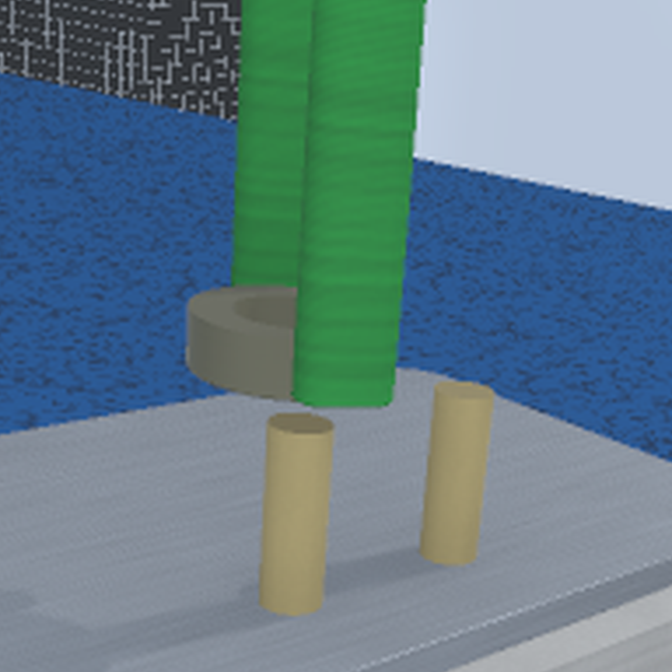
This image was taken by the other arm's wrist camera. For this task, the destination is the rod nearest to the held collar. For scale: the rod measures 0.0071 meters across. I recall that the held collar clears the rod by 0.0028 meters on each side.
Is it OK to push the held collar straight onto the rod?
Yes. It's lined up and straight, so push it straight on.
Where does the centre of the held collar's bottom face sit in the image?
(289, 371)
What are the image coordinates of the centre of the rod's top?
(300, 423)
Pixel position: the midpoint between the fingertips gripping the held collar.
(306, 359)
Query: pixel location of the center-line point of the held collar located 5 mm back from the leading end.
(292, 324)
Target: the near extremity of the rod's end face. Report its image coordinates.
(300, 434)
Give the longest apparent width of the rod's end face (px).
68
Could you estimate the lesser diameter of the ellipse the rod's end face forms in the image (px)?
21
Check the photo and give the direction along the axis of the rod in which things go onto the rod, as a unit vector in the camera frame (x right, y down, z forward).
[-0.13, 0.90, 0.43]
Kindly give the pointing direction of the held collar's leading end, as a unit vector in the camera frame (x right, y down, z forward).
[-0.13, 0.90, 0.43]
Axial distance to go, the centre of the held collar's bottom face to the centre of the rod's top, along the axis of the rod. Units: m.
0.0050 m
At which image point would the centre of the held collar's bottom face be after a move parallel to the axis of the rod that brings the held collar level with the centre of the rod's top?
(287, 416)
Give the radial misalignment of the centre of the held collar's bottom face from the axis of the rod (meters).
0.0023
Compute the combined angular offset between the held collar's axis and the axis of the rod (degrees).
0
